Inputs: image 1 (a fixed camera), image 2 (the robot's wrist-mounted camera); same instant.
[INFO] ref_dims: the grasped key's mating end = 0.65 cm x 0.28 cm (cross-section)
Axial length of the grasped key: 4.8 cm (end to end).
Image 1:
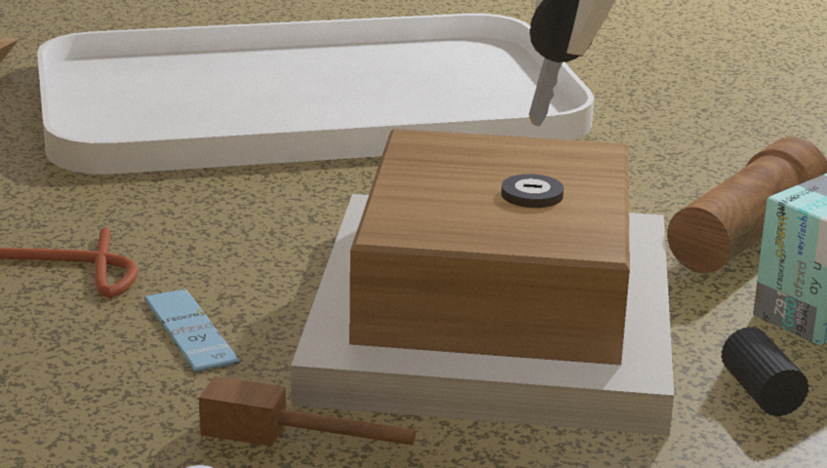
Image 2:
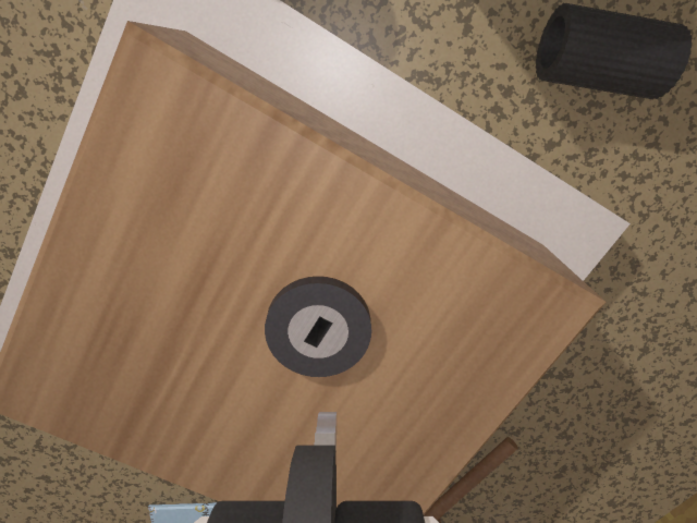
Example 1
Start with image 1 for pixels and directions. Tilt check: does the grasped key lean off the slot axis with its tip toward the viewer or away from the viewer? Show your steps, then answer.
Tip at [535, 124]
20 mm back along its center line: [551, 70]
If it were straight, that would be at [539, 70]
The difference has a component of 2.7 px away from the viewer
At about 0.98 px/mm, that's 2.7 / 0.98 = 2.8 mm
Its rear end leans asin(2.8 / 20) = 8° that way, so its tip points toward the viewer
Answer: Toward
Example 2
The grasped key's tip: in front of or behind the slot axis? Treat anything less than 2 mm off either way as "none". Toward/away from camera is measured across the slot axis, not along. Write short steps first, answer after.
Image 1: tip at [535, 124], slot at [532, 186]
Image 2: tip at [328, 417], slot at [318, 332]
Let g be the gap along the axis, d the offset away from image 1's camera, and s the offset to the right in image 1
s ≈ -0.2 mm
In image 1 it looks 21.3 mm out along the axis: 0.92 g + 0.4 d = 21.3
In image 2 it looks 2.7 mm across the axis (right is positive): -0.91 d + 0.41 s = 2.7
Solving: g = 24.5 mm, d = -3.1 mm
Answer: In front
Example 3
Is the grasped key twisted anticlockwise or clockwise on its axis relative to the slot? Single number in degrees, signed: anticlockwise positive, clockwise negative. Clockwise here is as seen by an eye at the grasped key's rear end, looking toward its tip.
+30
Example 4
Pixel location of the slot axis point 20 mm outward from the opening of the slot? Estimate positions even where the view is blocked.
[535, 133]
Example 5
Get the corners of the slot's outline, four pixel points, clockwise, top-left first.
[523, 183], [542, 185], [542, 188], [522, 187]
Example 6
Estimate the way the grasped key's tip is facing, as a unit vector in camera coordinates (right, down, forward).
[-0.25, 0.92, 0.30]
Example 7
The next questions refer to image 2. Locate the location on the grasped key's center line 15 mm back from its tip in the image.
[323, 466]
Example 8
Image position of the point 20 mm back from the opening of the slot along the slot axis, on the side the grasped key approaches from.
[313, 391]
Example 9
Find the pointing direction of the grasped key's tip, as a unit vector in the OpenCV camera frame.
[0.00, -0.13, 0.99]
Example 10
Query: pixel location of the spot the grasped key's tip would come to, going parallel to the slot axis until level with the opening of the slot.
[330, 339]
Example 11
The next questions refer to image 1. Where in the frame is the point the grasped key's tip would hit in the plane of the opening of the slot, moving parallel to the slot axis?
[531, 189]
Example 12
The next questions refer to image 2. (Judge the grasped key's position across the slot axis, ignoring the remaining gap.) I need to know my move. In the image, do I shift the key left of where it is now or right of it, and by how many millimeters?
Left of it, 2.6 mm
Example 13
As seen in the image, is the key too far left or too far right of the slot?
Too far right
